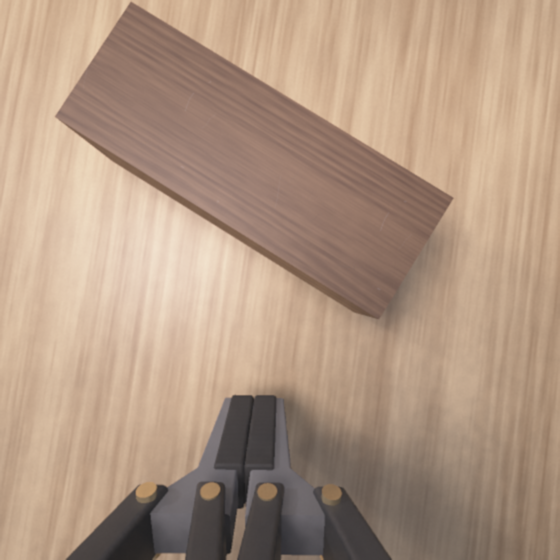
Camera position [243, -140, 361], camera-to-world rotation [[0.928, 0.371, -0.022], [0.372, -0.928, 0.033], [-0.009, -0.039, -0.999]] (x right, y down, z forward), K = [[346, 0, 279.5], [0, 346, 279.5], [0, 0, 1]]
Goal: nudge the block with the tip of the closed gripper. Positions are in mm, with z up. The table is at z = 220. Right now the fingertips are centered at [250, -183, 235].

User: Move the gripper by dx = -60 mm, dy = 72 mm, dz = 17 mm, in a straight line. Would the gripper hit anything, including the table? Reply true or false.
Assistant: true

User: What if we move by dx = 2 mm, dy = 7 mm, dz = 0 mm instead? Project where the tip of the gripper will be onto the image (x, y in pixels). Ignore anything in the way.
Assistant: [267, 396]
